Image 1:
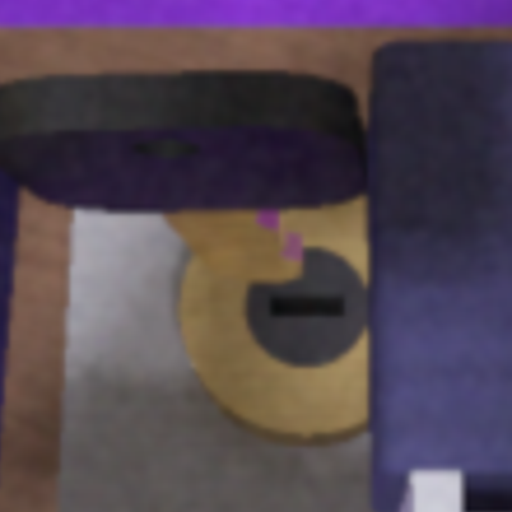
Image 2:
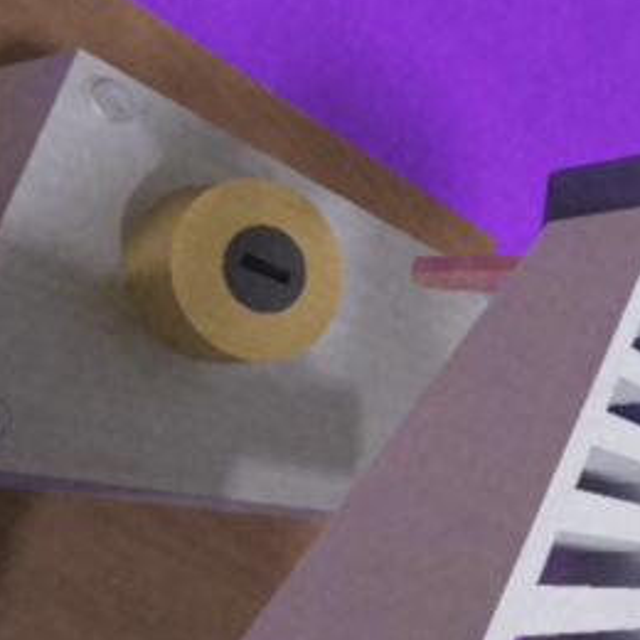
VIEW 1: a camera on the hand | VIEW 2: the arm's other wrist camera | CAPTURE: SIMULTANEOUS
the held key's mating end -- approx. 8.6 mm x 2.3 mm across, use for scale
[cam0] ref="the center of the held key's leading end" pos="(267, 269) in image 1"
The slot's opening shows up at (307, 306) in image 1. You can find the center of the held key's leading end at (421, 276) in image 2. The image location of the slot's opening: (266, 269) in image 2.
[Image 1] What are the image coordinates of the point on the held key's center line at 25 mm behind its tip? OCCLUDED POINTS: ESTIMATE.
(229, 213)

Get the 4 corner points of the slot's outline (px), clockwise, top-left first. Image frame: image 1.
(269, 296), (345, 295), (345, 316), (269, 317)

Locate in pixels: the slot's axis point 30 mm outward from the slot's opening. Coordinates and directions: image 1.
(304, 230)

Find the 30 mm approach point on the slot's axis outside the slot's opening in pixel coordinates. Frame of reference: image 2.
(415, 253)

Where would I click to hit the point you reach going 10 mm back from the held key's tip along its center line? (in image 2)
(474, 275)

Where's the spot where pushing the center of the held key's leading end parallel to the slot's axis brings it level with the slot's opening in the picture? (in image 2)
(237, 293)

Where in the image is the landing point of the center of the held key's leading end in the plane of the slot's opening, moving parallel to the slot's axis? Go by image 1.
(278, 352)

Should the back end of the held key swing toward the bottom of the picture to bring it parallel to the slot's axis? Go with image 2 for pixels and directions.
No

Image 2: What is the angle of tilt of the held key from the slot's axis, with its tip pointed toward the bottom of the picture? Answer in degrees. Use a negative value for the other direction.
-3.0

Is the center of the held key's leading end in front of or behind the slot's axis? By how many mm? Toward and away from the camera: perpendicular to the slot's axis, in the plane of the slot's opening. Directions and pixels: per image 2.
In front, 5 mm

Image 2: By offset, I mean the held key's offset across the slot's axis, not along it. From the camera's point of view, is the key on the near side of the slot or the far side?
The near side.

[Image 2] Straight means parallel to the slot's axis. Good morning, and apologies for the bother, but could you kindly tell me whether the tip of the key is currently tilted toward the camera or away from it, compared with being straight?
Away

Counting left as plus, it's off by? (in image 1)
3 mm

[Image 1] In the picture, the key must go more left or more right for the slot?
More right
